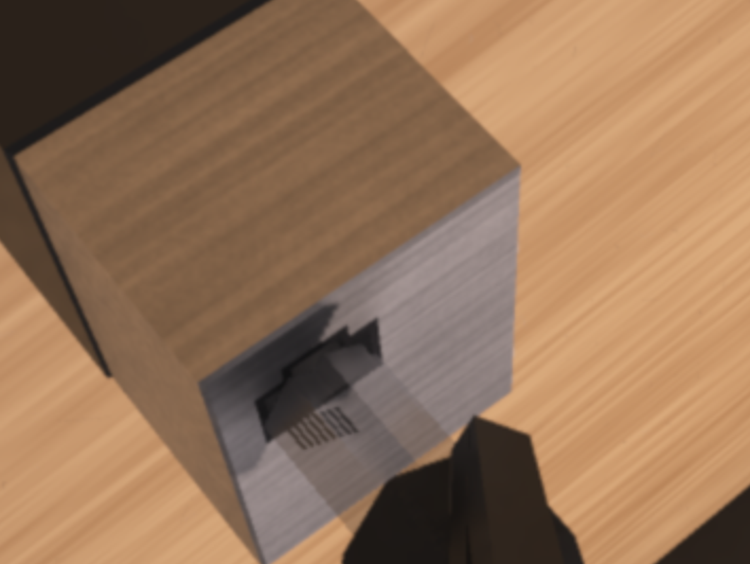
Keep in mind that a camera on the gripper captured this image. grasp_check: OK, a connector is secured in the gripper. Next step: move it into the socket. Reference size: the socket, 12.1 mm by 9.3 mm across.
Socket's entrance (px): (320, 381)
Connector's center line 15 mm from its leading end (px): (415, 500)
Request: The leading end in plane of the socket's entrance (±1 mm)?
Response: Yes
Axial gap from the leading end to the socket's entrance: 0.2 mm
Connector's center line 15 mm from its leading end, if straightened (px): (415, 500)
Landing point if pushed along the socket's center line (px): (318, 386)
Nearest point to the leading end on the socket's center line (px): (321, 382)
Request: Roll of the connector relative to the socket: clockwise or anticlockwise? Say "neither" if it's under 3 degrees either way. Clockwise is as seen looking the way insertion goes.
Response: Clockwise
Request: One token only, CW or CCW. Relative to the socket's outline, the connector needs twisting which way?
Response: CCW
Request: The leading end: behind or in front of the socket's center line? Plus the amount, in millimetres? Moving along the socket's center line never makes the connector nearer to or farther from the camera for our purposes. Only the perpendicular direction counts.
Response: Behind, 0.5 mm
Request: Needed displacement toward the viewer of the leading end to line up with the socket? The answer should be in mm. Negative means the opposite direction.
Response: 0.5
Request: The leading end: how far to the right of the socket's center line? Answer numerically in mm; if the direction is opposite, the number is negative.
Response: -0.5
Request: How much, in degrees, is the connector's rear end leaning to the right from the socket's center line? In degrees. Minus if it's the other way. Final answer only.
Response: 0
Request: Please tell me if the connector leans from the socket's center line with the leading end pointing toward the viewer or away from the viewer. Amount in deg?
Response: 0 degrees
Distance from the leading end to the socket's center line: 0.7 mm
